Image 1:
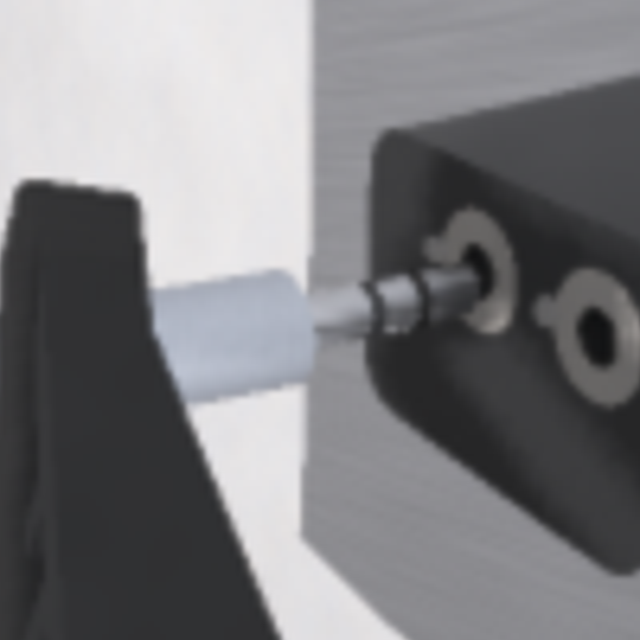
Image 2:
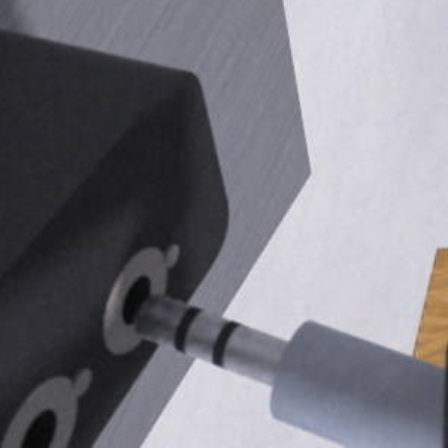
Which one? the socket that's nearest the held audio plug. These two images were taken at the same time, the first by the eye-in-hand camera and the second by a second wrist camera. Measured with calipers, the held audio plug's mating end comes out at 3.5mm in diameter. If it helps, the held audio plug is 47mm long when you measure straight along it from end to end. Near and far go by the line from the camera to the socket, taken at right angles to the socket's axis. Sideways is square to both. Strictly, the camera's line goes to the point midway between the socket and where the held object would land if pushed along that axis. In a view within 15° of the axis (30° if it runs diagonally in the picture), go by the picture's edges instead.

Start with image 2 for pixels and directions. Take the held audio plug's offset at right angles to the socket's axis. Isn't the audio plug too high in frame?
No
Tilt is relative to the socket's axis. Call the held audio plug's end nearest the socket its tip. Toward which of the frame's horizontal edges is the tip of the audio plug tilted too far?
Toward the top edge
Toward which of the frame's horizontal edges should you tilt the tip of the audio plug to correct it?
Toward the bottom edge
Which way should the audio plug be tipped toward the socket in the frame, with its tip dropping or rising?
dropping
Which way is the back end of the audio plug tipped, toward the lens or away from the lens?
Away from the lens
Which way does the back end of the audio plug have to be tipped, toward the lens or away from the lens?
Toward the lens
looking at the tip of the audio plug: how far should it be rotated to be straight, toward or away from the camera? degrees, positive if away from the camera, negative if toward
+2°
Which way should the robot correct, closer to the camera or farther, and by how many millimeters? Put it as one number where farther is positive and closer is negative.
+0.9 mm
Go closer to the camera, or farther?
Farther.
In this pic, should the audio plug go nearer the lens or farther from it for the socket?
Farther
